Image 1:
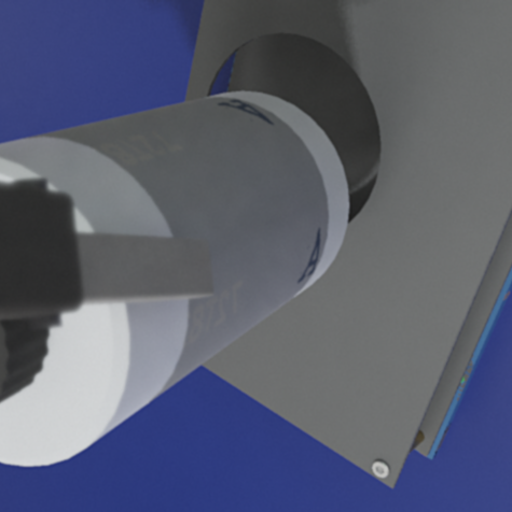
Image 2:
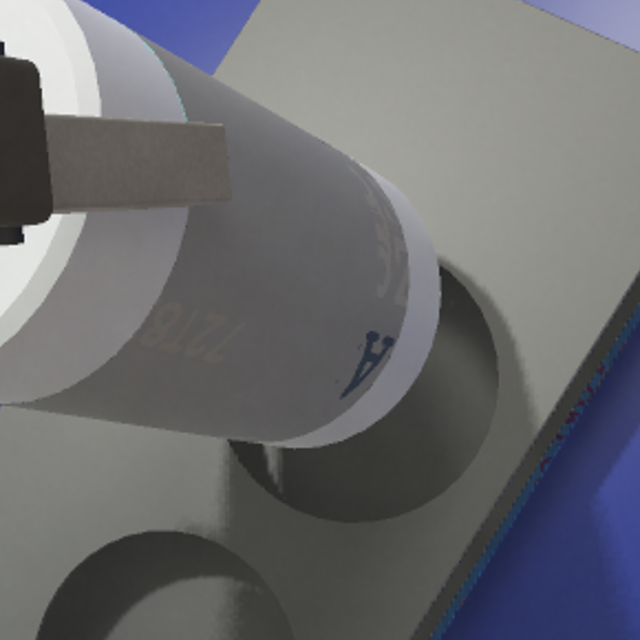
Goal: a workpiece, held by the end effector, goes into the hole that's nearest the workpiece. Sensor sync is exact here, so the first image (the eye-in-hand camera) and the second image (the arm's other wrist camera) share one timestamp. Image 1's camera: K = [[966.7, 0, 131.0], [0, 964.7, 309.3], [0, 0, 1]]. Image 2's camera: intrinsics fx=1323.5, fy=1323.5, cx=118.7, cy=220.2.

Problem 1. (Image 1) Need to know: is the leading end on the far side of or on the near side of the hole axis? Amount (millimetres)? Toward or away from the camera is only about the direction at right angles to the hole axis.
near side, 1.5 mm
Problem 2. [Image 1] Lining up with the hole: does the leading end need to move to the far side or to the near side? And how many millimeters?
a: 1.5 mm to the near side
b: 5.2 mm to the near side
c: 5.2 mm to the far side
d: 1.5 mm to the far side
d
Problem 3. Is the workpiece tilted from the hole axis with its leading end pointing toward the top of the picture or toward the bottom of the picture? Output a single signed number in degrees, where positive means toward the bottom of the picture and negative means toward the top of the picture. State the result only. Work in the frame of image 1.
0.2
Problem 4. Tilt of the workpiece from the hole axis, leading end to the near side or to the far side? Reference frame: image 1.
far side
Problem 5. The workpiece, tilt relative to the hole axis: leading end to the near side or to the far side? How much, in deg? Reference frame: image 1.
far side, 12.4°
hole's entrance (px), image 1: (286, 140)
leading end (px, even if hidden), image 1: (248, 198)
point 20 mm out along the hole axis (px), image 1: (247, 155)
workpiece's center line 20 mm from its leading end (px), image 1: (216, 212)
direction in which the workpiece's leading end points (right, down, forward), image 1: [0.51, -0.28, 0.81]
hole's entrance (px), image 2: (351, 376)
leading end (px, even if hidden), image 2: (303, 301)
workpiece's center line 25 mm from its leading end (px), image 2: (244, 280)
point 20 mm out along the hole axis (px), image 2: (330, 361)
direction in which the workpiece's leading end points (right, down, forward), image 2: [0.56, 0.21, 0.80]
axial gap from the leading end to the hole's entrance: 29.0 mm
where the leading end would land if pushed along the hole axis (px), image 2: (335, 328)
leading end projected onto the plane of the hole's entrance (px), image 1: (303, 174)
